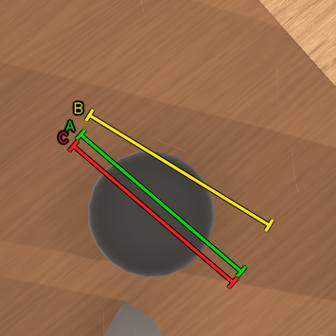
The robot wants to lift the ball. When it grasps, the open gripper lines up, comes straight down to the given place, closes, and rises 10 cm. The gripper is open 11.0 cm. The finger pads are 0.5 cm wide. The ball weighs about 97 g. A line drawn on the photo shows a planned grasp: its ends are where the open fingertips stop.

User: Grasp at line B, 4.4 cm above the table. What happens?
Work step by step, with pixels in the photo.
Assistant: Open fingertips: (89, 115) and (269, 225)
Way in: clear.
The fingers overlap it by 1.3 cm from their tips.
They meet a corner or a slope.
That's too steep for friction to hold.
Answer: It slips out as the fingers close.
